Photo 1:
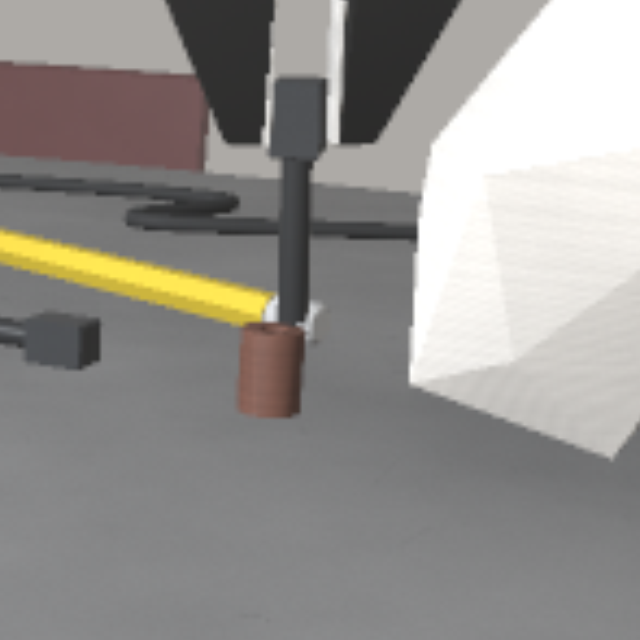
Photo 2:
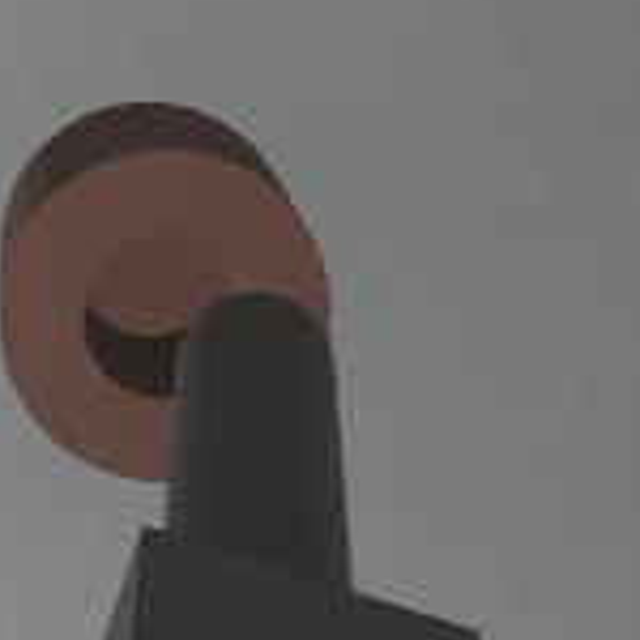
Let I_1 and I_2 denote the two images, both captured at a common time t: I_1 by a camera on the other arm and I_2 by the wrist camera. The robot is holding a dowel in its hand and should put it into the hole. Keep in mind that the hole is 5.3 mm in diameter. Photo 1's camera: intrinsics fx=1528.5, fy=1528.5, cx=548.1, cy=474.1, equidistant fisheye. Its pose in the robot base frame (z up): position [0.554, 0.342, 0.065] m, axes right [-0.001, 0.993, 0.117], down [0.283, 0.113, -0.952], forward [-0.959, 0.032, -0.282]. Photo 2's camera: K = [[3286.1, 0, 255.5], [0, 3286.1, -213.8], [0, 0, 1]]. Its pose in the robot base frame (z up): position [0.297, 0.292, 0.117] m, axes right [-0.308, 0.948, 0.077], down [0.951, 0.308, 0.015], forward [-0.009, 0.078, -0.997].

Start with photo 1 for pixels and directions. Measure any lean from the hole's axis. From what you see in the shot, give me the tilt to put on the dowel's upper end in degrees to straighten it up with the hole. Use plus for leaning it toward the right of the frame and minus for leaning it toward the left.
3°

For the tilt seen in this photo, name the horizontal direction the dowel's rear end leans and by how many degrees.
Left, 3°

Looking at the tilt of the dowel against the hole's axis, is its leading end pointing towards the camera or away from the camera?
away

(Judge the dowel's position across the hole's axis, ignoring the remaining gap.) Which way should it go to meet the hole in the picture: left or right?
Left

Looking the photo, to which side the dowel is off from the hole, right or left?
Right

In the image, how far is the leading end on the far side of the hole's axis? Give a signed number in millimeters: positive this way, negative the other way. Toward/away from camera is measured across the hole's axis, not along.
-0.9
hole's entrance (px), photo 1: [274, 328]
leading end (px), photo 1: [292, 320]
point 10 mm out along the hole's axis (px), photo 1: [278, 267]
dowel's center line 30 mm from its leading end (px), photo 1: [297, 138]
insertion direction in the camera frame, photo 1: [-0.12, 0.95, 0.28]
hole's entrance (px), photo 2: [165, 316]
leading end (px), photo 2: [255, 369]
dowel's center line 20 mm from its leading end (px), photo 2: [255, 609]
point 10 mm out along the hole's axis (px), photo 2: [183, 377]
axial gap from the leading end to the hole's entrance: 1.7 mm
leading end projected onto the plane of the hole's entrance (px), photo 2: [251, 358]
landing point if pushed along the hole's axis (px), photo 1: [291, 331]

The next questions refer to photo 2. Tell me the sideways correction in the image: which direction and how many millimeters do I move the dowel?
Left, 2.7 mm

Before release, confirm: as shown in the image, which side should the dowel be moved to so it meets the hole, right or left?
Left

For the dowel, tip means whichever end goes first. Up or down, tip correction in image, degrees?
Down 6°

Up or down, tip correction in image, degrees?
Down 6°
